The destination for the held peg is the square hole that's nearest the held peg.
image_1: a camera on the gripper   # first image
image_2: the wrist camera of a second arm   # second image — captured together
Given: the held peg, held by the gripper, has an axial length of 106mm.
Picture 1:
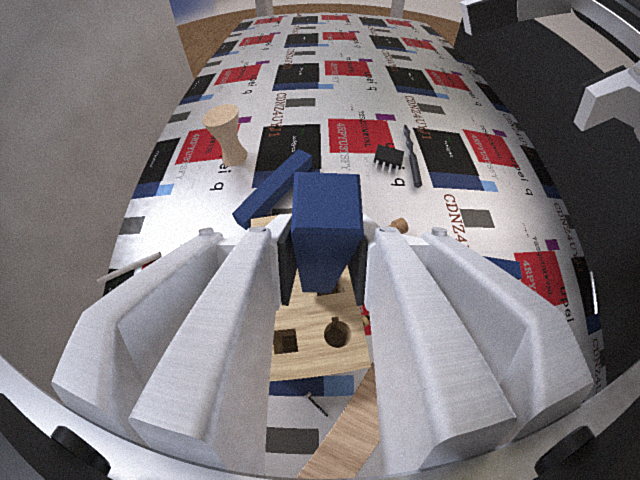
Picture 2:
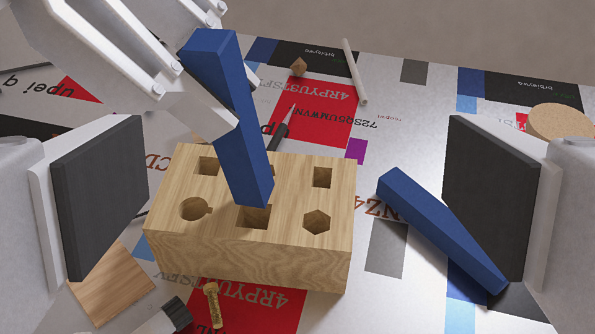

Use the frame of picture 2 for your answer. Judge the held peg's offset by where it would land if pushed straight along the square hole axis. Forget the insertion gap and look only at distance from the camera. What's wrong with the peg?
Too far from the camera.
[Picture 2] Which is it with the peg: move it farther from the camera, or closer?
Move it closer to the camera, 7.8 mm.
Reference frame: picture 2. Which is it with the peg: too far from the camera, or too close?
Too far from the camera, 7.8 mm.
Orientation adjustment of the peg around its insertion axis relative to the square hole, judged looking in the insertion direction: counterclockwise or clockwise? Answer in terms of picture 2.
counterclockwise
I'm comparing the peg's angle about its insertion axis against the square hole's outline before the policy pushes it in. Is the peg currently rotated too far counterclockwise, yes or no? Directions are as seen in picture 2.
No.
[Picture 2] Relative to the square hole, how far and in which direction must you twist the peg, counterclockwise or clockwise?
Twist it 8° counterclockwise.
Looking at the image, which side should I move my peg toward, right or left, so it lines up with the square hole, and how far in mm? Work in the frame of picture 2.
Left, 2.2 mm
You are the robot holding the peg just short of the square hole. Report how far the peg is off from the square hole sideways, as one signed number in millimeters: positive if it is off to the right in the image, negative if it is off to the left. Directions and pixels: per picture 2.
+2.2 mm
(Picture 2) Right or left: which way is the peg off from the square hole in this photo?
It's off to the right.
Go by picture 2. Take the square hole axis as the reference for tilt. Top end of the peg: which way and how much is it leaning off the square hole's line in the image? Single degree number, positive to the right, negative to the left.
-7°
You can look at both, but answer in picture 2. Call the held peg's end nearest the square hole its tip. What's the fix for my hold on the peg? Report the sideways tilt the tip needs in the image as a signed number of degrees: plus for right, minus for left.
-7°
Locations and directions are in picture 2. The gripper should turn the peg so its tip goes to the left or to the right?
So the tip goes to the left.
